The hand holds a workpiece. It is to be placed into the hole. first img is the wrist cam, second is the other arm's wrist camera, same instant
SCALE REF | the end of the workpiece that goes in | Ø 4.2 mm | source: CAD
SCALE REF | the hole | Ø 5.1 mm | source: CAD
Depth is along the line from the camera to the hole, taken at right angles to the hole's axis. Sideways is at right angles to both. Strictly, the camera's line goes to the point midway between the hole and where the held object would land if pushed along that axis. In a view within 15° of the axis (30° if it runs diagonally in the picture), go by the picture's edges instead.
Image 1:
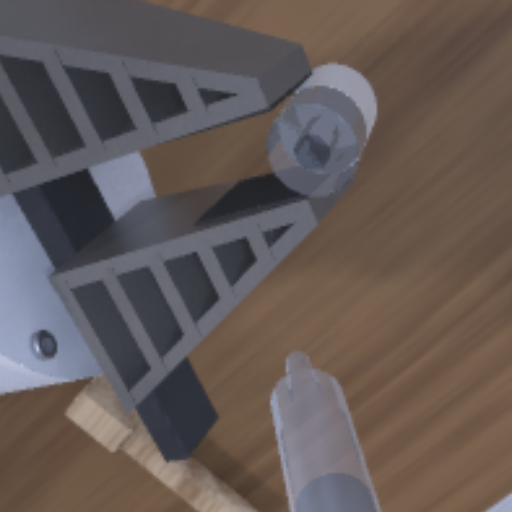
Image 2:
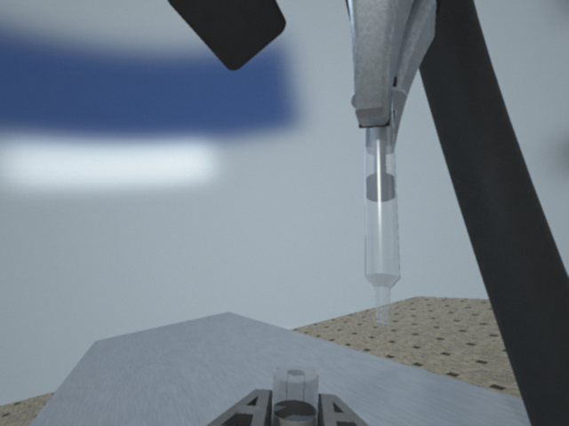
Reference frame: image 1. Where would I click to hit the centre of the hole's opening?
[312, 152]
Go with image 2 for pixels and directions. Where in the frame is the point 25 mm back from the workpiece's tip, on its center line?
[381, 234]
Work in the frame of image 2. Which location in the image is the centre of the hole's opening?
[295, 372]
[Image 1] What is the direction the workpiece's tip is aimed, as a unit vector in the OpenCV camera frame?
[-0.21, -0.50, 0.84]
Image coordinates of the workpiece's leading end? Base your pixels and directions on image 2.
[383, 323]
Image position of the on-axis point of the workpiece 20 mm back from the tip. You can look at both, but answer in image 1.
[314, 430]
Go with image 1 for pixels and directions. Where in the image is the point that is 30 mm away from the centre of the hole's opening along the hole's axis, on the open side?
[271, 230]
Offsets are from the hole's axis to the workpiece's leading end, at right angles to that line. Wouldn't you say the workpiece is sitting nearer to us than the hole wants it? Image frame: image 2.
Yes
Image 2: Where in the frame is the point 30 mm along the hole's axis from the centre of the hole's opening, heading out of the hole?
[299, 267]
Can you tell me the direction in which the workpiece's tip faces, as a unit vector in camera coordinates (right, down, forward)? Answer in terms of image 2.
[-0.11, 0.91, -0.39]
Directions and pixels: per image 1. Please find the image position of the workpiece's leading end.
[297, 362]
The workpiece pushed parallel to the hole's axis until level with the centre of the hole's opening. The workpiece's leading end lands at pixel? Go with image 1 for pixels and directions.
[316, 310]
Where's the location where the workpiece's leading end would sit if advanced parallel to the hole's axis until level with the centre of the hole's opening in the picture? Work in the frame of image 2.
[383, 391]
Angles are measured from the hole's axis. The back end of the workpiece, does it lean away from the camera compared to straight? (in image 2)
Yes
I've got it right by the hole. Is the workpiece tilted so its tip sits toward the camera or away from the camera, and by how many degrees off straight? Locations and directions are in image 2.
Tip toward the camera, 16°
